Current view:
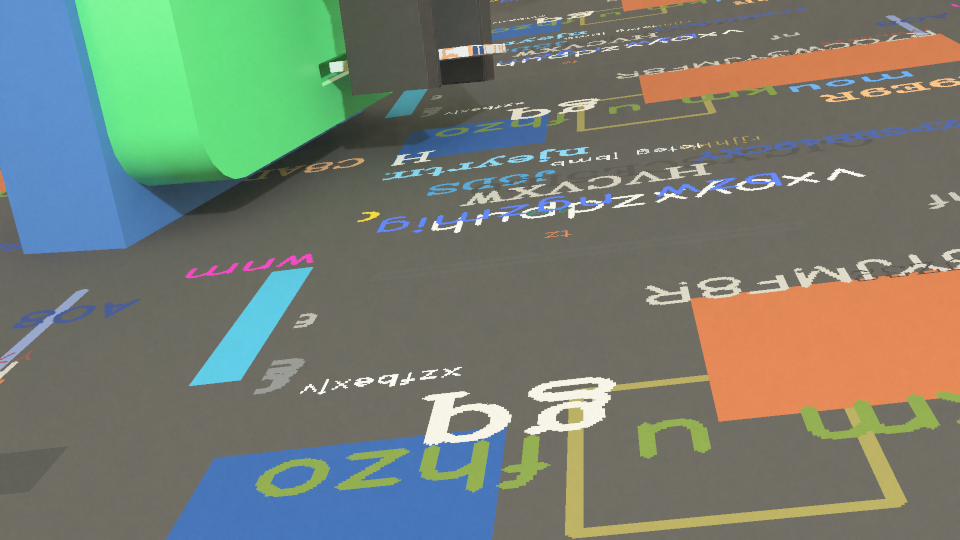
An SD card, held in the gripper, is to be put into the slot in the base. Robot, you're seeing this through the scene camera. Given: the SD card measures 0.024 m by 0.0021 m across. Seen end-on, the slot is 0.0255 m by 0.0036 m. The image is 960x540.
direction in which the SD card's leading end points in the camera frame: [-0.95, 0.06, 0.32]
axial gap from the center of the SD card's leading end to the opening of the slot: 1.3 mm
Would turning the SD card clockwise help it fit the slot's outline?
No.
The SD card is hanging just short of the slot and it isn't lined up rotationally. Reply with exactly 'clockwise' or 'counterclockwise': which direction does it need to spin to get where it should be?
counterclockwise
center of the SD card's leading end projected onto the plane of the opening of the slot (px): [346, 66]
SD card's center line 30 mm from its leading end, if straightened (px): [479, 52]
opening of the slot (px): [345, 63]
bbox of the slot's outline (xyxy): [320, 45, 369, 83]
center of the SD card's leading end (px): [351, 65]
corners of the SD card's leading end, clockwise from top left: [328, 62], [371, 59], [373, 68], [330, 72]
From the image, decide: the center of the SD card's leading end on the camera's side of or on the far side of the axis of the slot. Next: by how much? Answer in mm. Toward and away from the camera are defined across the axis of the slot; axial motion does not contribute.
far side, 0.1 mm
